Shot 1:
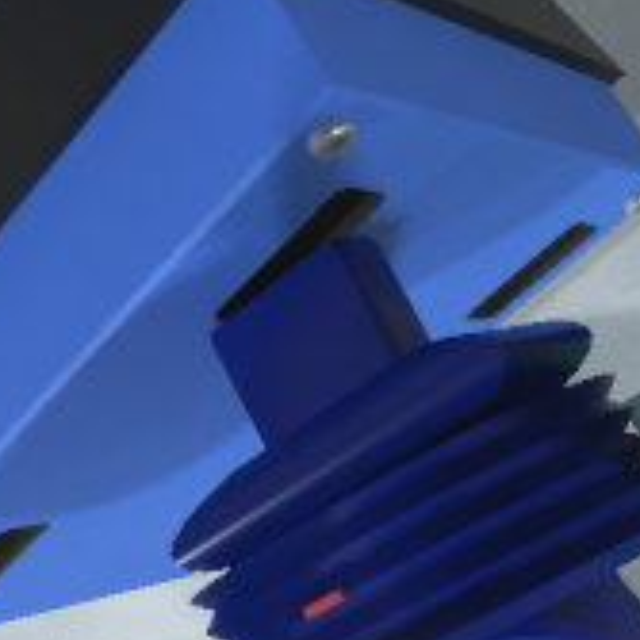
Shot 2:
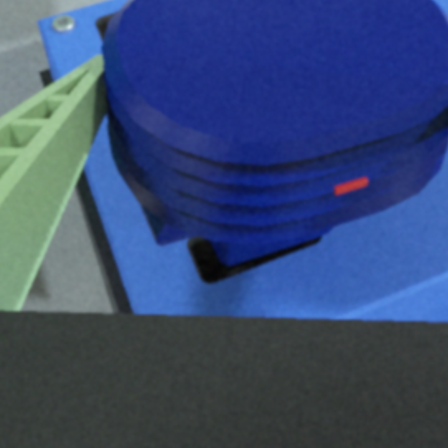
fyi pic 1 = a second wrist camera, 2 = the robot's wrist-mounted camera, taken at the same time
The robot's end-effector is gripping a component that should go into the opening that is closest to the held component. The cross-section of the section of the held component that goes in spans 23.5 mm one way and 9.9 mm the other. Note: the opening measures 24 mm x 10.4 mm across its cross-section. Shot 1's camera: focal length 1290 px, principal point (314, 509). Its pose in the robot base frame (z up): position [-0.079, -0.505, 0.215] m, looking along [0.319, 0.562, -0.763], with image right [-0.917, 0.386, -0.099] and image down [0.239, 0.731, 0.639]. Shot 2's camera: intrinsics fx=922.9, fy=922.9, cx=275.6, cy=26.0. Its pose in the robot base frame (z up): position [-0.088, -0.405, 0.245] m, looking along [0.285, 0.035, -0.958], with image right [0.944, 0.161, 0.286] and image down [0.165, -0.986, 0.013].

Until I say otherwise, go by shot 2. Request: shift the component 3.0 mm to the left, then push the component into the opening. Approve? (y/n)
No. Swing the component's back end 5° to the left and 6° nearer to the camera, pivoting on its tip. Then make that move, and slide it straight in.
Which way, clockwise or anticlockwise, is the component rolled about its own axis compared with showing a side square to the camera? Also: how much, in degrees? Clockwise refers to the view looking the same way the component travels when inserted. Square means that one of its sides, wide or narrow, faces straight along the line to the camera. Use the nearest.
anticlockwise, 28°
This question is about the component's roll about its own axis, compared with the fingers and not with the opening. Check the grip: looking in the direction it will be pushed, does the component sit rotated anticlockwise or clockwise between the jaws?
It sits rotated anticlockwise between the jaws.
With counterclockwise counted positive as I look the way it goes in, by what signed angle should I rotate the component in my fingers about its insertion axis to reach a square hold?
-25°
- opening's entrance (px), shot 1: (299, 257)
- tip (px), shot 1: (289, 286)
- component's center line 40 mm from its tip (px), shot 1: (441, 573)
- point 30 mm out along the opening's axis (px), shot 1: (426, 459)
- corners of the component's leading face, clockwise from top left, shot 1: (206, 335), (332, 236), (374, 235), (250, 330)
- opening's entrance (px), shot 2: (254, 239)
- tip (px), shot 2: (270, 230)
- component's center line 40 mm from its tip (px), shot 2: (284, 72)
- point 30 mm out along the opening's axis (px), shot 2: (248, 141)
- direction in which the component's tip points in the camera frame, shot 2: [-0.06, 0.78, 0.62]
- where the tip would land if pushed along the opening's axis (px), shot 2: (270, 236)
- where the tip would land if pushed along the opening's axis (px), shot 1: (280, 272)
